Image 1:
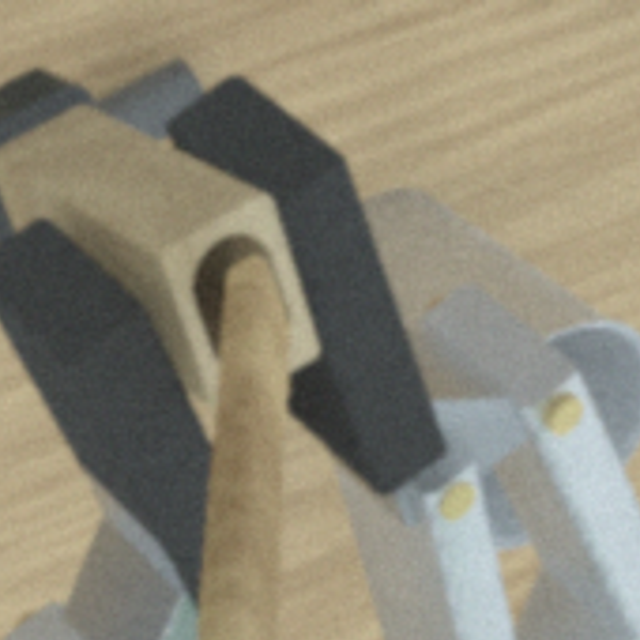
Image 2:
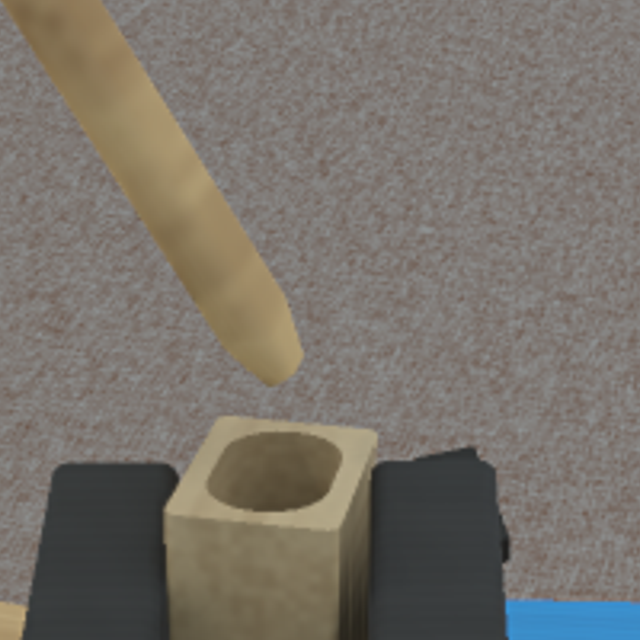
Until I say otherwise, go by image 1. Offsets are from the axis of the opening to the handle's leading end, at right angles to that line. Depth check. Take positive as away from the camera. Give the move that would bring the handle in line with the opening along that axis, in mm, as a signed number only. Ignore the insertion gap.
+3.3
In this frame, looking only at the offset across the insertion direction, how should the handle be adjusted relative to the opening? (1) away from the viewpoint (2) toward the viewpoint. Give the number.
1
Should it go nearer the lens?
No
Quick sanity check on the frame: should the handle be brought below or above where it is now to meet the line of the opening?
Below
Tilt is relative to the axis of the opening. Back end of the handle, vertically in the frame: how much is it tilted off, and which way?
25°, down
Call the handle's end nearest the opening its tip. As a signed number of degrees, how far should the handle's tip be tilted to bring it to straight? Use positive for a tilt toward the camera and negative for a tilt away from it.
+22°
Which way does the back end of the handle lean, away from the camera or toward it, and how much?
Toward the camera, 22 degrees.
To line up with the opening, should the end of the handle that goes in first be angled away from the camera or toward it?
toward
